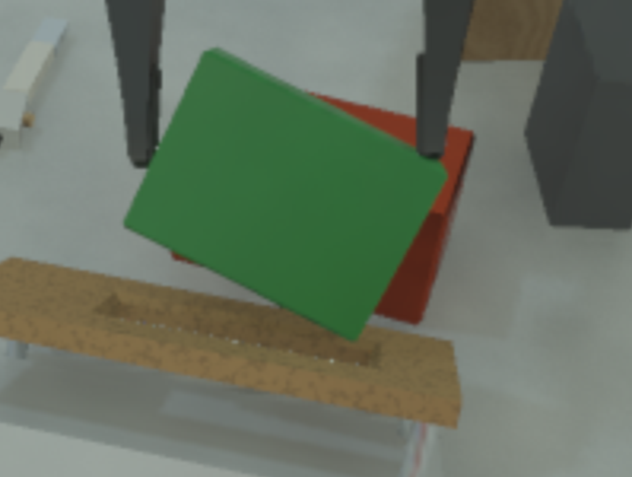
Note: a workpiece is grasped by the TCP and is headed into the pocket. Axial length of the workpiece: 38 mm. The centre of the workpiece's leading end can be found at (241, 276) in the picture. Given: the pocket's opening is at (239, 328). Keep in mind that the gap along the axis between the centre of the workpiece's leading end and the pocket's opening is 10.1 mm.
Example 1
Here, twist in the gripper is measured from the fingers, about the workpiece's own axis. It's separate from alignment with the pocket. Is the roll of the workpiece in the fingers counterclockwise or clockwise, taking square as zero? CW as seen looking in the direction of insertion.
Counterclockwise

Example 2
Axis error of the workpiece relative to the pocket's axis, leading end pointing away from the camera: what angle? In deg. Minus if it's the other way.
2

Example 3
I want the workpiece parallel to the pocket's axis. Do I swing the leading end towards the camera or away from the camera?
Towards

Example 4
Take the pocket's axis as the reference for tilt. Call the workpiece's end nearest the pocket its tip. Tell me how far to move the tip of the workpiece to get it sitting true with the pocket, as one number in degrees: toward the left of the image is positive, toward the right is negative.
-17°

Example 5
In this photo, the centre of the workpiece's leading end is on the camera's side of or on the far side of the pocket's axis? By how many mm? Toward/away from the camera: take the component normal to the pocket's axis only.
Hard to tell from this view: probably between 6 mm to the camera's side and 6 mm to the far side. A closer look or another angle would help.
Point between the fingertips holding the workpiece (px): (283, 160)
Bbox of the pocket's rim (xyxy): [100, 294, 372, 365]
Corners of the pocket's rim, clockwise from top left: (100, 312), (121, 294), (372, 342), (370, 365)
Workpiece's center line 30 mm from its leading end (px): (309, 143)
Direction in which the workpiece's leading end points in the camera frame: [-0.43, 0.85, 0.31]
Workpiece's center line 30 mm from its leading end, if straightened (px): (266, 129)
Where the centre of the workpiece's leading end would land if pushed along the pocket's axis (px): (232, 324)
